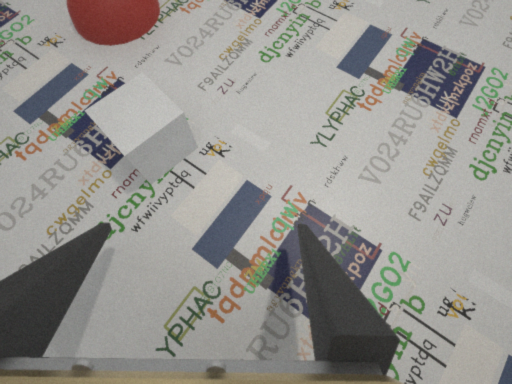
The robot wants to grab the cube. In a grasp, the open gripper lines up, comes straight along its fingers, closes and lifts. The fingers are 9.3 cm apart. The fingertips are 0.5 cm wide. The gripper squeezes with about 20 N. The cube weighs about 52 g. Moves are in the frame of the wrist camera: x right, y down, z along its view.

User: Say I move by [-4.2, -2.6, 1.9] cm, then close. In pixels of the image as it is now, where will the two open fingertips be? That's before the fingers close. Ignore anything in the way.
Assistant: [53, 176] and [217, 177]

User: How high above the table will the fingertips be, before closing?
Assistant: 2.2 cm

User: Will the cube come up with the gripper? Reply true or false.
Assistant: false

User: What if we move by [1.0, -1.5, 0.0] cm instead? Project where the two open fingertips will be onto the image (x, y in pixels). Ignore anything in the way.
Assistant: [130, 195] and [317, 196]
